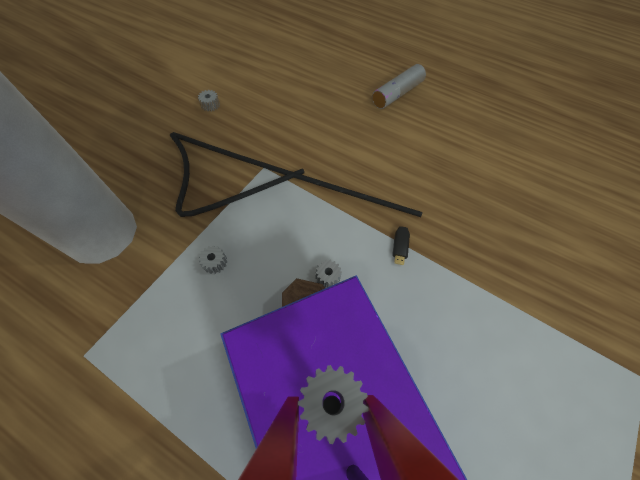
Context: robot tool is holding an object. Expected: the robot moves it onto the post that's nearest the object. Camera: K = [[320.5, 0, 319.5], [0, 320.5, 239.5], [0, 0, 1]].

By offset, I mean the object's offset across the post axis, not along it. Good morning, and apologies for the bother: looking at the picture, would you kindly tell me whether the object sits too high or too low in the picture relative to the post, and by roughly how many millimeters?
Too high, by 0.7 mm
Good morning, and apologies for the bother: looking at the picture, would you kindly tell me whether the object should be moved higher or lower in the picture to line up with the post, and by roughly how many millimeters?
Lower, by 0.7 mm
